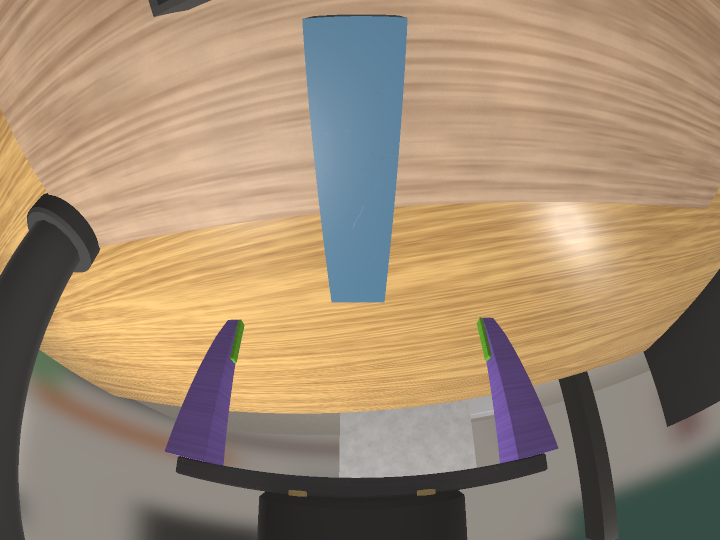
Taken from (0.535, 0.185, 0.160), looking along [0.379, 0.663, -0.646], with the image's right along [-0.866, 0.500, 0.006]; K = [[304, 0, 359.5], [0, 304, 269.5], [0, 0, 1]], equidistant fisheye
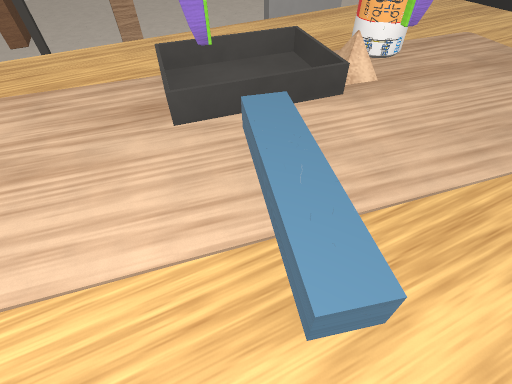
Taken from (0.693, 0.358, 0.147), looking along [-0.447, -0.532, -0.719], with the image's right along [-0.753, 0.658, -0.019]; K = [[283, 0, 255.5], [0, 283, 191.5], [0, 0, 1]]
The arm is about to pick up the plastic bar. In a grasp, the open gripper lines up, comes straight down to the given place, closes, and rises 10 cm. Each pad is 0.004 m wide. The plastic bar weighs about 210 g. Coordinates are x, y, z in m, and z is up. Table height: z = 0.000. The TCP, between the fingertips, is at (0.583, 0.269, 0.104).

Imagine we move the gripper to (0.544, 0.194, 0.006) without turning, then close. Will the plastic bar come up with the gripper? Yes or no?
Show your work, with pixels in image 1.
Open fingertips: (256, 38) and (447, 35)
Their height above the table: 0.006 m
Way in: clear.
The fingers overlap it by 0.024 m from their tips.
Width at the pads: 0.039 m
Once gripped, the pads press on it head-on.
Weight: about 210 g
Center of mass: (356, 186), 0.086 m horizontally from the middle of where it's gripped
The pads can hold that.
Answer: Yes

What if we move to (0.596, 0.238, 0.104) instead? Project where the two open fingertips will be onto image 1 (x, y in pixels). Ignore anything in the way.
(162, 289) and (419, 289)

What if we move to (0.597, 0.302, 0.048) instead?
(289, 270) and (443, 269)

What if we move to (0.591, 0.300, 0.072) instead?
(289, 299) and (461, 297)

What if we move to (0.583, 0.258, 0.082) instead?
(235, 262) and (459, 260)
